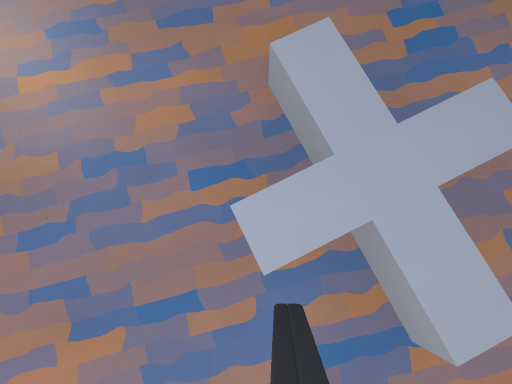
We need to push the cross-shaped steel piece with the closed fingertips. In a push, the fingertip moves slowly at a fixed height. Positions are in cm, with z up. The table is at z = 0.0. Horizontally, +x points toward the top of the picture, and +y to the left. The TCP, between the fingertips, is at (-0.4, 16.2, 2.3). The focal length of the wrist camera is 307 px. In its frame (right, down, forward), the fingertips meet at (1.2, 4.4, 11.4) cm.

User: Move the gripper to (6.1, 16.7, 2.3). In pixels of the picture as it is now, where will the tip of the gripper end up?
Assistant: (272, 143)

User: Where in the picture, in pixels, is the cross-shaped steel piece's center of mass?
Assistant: (370, 180)

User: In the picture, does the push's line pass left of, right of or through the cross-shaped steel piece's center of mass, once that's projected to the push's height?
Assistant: Left of it

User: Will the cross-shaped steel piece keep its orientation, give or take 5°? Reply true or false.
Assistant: false
